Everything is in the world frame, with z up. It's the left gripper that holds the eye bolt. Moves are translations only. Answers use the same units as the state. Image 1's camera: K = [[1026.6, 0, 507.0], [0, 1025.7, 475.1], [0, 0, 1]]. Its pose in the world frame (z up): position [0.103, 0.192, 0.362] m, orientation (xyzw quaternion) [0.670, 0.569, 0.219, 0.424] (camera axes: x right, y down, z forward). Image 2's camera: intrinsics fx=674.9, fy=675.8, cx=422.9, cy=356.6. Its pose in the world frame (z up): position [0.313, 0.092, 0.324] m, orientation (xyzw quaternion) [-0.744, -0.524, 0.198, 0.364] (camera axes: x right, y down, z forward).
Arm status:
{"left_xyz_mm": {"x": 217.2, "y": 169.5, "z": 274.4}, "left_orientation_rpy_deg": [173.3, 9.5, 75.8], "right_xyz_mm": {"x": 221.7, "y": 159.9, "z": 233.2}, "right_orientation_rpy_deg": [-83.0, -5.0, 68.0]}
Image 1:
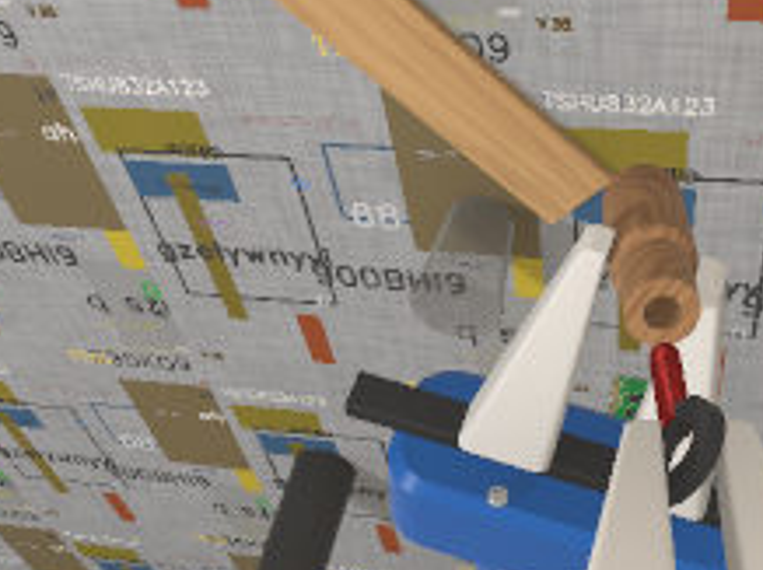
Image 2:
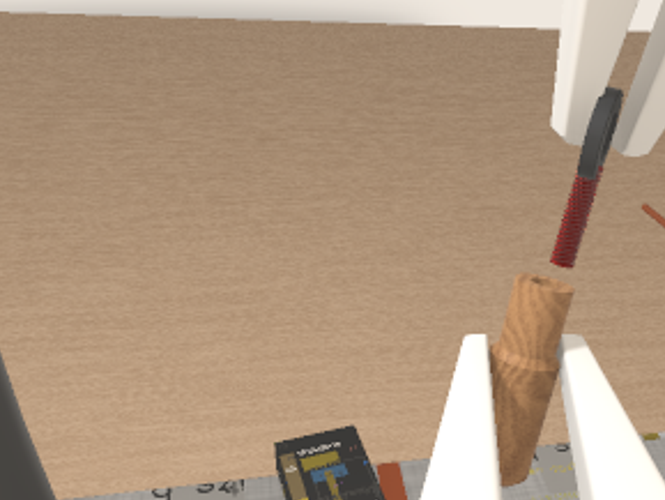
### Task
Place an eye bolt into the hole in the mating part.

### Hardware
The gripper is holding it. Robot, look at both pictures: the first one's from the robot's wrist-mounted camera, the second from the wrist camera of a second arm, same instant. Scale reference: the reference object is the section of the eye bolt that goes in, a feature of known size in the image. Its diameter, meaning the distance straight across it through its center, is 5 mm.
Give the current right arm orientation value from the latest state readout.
[-83.0, -5.0, 68.0]
